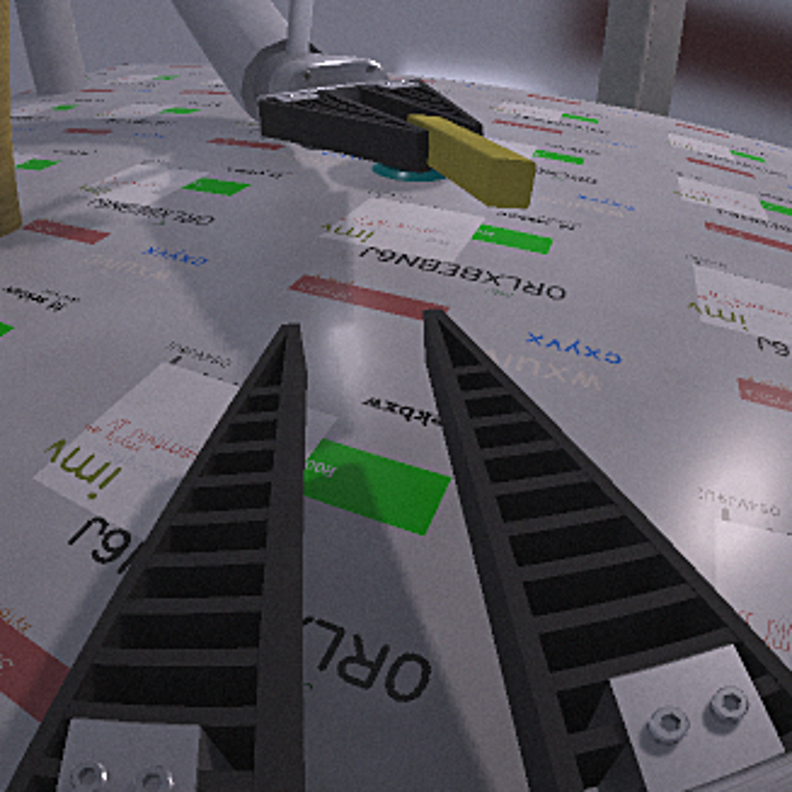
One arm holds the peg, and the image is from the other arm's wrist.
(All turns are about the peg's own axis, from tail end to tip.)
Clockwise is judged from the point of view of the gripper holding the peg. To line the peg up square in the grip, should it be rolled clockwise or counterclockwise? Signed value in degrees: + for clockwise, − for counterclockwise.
10
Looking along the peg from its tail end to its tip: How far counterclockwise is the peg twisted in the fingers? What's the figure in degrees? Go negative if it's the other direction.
10
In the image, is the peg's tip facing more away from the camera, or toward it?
toward
